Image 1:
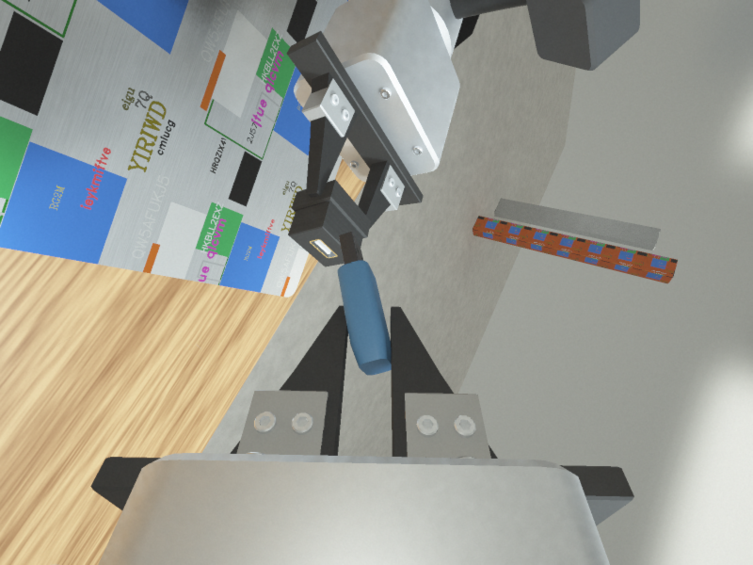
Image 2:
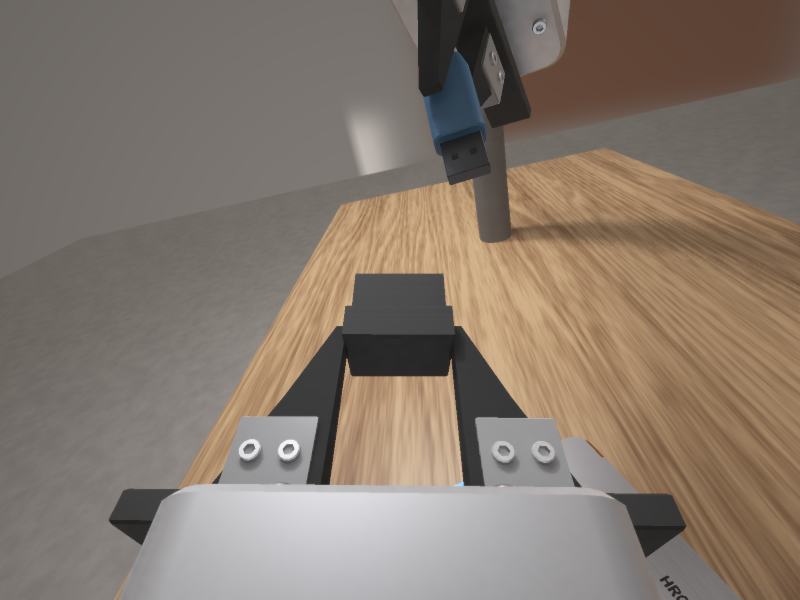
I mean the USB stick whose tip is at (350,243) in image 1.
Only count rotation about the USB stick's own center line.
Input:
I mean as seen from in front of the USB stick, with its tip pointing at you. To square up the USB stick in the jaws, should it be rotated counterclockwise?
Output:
Yes
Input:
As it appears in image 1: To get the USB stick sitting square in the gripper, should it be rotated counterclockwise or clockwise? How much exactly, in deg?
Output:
13° clockwise
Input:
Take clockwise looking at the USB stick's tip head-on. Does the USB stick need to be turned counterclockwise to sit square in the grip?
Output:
Yes
